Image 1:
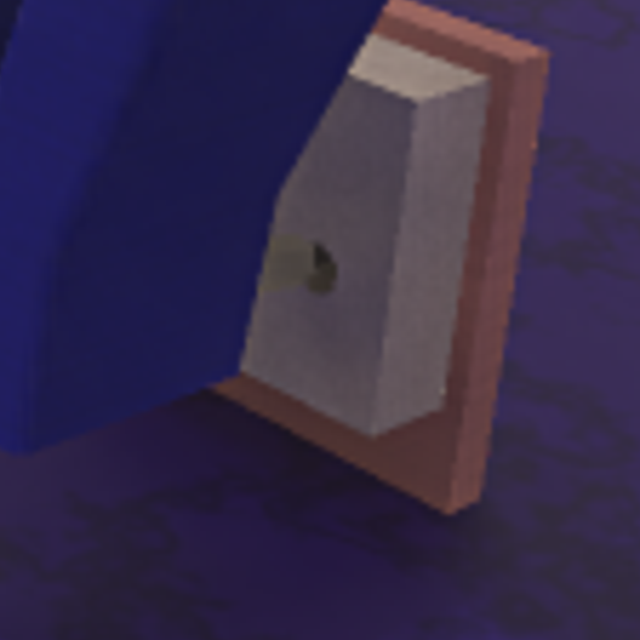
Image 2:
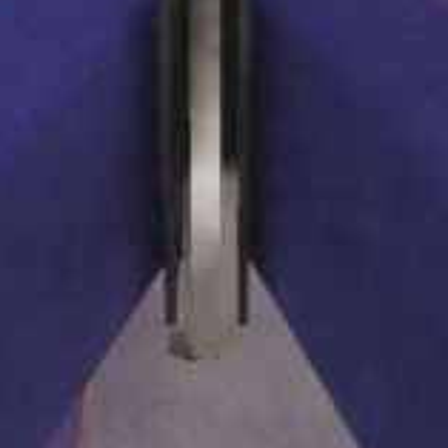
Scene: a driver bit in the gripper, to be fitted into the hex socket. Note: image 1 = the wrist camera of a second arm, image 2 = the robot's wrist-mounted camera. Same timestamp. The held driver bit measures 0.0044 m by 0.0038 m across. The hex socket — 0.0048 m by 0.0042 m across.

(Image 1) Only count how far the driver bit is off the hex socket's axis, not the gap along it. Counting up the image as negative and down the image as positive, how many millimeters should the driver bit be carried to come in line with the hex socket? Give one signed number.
+1.2 mm
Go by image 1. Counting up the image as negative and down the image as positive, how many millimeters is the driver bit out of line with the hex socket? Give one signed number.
-1.2 mm
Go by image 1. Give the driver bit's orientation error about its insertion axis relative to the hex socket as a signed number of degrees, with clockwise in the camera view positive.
-20°
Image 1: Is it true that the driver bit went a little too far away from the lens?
Yes
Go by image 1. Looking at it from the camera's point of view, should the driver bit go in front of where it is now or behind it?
front
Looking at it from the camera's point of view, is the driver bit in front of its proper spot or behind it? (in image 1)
behind
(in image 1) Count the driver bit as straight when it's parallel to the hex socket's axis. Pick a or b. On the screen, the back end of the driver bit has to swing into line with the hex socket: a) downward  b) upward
a
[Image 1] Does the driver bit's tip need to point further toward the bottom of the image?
No
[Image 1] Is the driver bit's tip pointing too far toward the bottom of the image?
Yes
